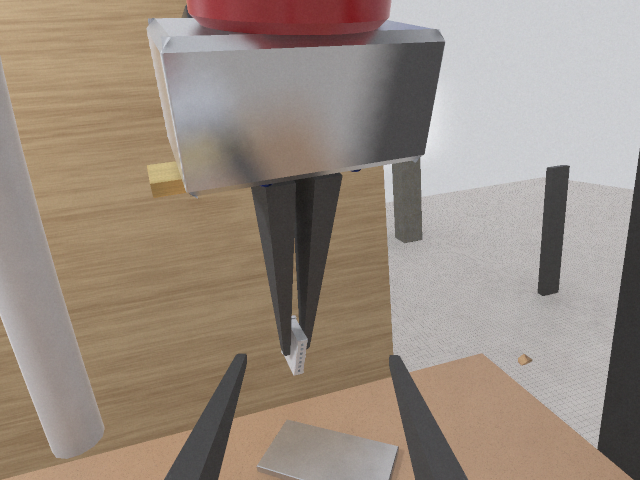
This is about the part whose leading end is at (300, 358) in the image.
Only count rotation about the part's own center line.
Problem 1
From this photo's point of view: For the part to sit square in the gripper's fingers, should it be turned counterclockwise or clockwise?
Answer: counterclockwise

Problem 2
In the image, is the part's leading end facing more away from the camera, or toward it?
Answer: toward

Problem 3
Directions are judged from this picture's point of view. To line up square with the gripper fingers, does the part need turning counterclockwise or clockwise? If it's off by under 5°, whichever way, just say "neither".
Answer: counterclockwise

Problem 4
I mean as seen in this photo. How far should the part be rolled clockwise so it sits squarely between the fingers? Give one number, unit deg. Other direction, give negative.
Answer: -8
